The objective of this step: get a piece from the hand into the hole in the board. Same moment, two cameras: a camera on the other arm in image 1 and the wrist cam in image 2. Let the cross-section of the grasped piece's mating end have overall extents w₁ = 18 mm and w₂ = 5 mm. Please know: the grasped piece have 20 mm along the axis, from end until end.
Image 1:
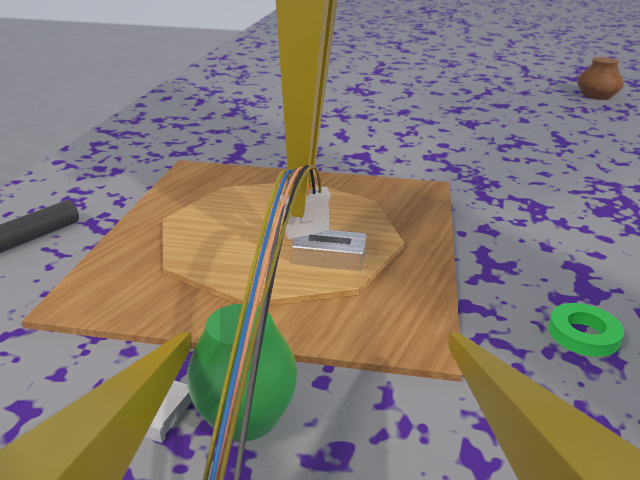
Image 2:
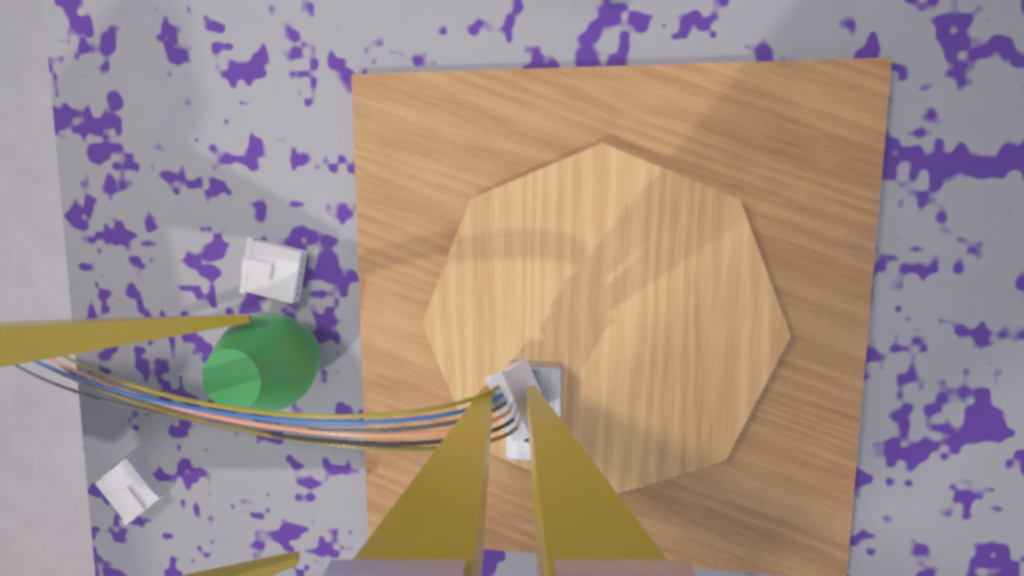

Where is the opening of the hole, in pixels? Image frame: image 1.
(329, 239)

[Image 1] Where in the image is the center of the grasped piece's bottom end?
(307, 231)

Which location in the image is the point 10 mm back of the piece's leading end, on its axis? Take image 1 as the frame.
(306, 213)

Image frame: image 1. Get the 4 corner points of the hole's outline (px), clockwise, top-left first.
(309, 234), (351, 238), (350, 244), (307, 240)

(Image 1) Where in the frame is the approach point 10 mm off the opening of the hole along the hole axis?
(330, 218)

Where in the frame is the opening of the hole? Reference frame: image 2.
(532, 415)

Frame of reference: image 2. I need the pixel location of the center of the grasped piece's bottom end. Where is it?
(531, 388)

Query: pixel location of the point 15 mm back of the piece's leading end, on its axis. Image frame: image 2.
(513, 402)

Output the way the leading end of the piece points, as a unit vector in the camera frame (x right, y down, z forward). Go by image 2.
[0.37, -0.13, 0.92]

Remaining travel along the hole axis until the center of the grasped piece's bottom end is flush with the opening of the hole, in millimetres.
2.8 mm

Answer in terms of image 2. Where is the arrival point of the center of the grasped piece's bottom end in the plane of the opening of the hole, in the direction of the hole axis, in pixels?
(532, 385)

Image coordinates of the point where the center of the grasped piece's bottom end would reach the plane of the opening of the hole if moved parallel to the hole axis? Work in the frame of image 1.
(307, 237)

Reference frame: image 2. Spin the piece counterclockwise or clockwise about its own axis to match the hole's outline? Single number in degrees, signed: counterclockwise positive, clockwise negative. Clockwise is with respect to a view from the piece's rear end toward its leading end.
-26

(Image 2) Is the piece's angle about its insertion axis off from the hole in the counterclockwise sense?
Yes.

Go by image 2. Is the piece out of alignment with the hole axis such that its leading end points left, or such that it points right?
right

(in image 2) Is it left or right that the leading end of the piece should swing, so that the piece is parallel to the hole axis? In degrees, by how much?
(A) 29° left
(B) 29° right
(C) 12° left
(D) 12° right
C

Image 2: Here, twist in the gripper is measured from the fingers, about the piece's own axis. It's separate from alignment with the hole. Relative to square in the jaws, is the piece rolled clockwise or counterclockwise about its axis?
counterclockwise

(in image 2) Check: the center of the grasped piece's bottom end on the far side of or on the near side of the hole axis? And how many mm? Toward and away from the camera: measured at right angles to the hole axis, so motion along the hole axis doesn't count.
near side, 9.1 mm

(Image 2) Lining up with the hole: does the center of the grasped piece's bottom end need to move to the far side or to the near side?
far side
